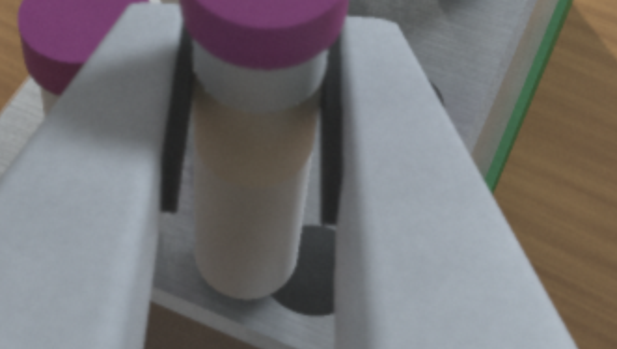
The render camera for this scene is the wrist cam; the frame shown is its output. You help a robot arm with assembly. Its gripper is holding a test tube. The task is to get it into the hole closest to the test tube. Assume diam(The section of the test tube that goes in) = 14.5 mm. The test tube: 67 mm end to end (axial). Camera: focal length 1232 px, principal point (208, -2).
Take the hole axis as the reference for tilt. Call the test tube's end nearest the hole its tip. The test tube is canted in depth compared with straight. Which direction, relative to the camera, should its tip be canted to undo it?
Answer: Toward the camera
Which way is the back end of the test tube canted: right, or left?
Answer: It's canted right.
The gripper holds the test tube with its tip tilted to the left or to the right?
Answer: The tip is tilted to the left.
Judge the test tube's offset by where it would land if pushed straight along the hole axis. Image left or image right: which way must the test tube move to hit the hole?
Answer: Image right
